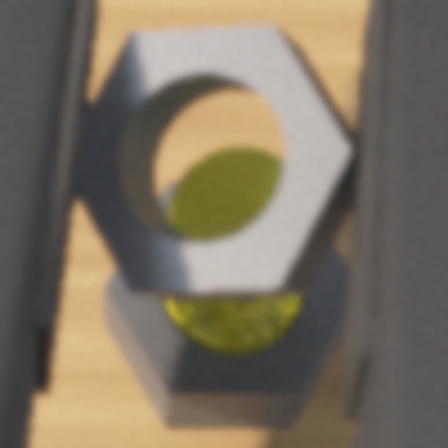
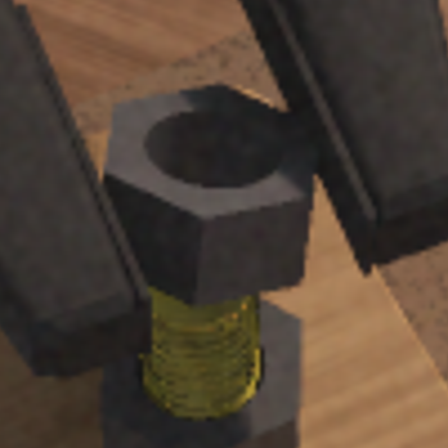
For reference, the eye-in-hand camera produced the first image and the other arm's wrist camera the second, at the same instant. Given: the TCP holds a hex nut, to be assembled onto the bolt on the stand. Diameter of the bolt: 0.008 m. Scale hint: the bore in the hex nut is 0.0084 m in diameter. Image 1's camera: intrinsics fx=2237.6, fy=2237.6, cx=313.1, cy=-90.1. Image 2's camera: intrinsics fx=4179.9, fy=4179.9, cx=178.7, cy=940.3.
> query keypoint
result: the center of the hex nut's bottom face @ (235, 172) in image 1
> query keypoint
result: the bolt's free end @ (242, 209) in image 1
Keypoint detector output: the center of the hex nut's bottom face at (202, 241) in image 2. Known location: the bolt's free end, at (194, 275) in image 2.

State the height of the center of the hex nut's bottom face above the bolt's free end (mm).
4.0
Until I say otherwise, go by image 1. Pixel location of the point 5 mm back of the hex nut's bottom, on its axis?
(211, 161)
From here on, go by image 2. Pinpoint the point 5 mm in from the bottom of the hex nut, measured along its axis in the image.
(210, 173)
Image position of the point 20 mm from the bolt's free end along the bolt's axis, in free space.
(181, 93)
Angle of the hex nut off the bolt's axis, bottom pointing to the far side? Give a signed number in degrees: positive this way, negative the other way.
-23
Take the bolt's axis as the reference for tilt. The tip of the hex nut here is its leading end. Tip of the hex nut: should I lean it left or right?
Right.
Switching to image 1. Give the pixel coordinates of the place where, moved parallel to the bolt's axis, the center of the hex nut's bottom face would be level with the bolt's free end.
(231, 202)
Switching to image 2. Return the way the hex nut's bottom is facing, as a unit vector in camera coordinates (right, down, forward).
[-0.09, 0.71, 0.70]
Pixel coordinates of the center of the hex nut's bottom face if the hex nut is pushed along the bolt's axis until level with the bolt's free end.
(205, 276)
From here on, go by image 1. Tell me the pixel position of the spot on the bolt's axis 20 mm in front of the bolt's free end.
(263, 37)
